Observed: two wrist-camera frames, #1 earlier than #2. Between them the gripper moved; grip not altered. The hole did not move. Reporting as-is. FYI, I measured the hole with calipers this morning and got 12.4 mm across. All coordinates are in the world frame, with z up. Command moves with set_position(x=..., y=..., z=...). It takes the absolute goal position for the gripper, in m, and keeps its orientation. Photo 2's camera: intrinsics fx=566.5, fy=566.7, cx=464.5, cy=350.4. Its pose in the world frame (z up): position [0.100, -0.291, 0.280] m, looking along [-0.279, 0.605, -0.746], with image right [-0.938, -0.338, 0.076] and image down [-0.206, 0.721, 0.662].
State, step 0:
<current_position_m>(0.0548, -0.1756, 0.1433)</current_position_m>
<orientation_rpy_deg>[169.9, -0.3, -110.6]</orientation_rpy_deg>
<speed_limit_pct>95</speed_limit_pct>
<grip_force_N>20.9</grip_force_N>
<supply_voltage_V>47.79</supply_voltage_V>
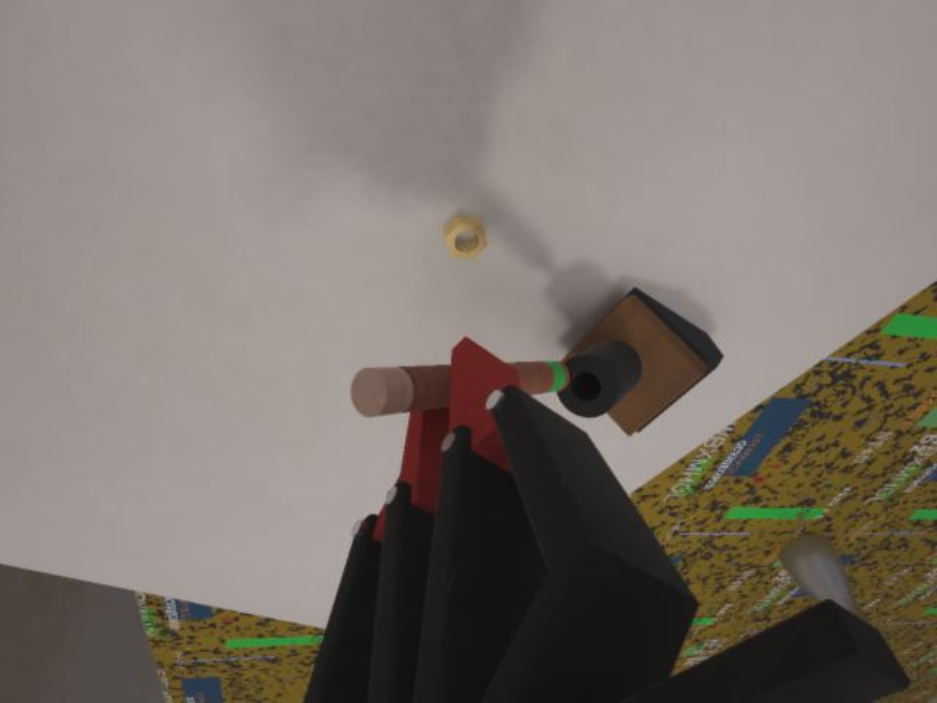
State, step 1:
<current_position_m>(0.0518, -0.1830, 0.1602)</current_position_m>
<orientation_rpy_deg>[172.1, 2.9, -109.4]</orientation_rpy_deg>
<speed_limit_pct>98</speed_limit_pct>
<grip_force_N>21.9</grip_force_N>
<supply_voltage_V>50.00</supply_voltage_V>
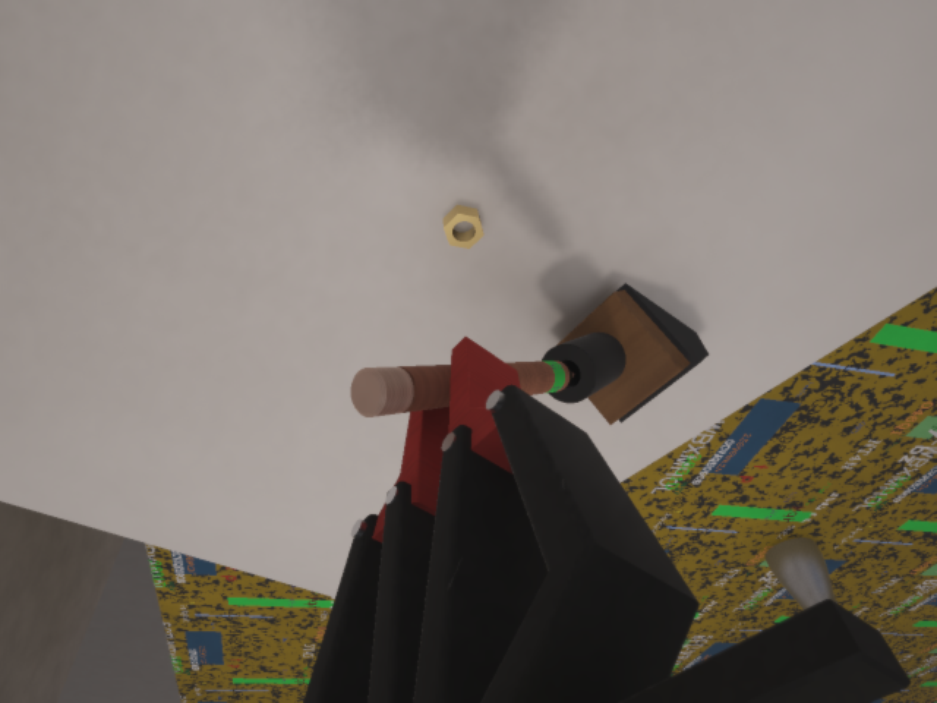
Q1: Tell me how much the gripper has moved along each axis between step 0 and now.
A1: (-0.0030, -0.0074, 0.0169)

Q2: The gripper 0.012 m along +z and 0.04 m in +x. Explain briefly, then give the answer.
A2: Now at (0.0518, -0.1830, 0.1602)
Move by (0.0400, 0.0000, 0.0120)
x: 0.0518 + 0.0400 = 0.0918
y: -0.1830 + 0.0000 = -0.1830
z: 0.1602 + 0.0120 = 0.1722
Answer: set_position(x=0.0918, y=-0.1830, z=0.1722)
